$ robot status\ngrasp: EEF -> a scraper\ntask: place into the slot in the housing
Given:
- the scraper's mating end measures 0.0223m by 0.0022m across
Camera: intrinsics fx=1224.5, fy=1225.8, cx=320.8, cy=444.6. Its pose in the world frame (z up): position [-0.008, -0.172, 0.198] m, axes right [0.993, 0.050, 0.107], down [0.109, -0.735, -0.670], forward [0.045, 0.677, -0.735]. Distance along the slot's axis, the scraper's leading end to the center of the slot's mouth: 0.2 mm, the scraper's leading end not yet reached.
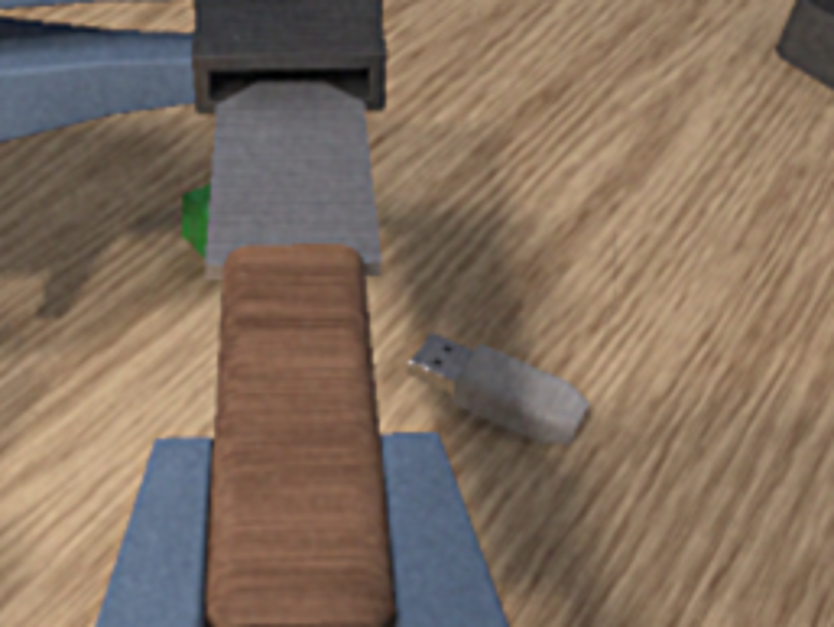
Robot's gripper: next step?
It's lined up and straight, so guide it straight in.
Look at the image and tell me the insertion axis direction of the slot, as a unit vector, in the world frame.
[-0.07, 0.99, -0.08]
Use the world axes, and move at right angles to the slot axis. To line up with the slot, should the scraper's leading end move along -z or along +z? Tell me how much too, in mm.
0.0 mm
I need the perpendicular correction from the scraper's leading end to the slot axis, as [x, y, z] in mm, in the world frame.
[0.0, 0.0, 0.0]
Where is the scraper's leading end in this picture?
[290, 85]
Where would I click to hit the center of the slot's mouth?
[290, 85]
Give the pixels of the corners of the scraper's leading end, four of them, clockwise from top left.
[256, 83], [323, 82], [323, 88], [257, 89]
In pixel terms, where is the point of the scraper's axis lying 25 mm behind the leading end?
[291, 169]
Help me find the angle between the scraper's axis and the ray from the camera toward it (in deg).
27
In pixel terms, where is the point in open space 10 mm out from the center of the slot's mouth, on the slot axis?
[290, 116]
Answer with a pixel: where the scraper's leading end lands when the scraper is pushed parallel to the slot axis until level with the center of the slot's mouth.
[290, 85]
